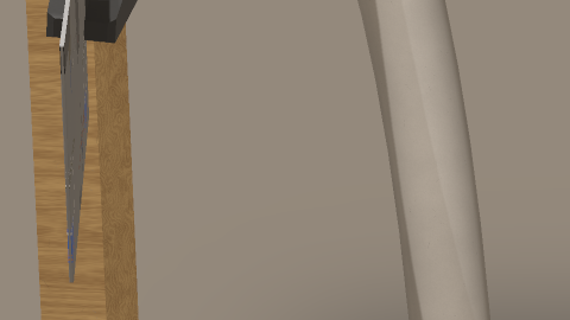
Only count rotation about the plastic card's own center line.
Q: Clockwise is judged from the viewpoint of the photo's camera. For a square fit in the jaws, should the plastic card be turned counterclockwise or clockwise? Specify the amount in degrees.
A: Clockwise, 4 degrees
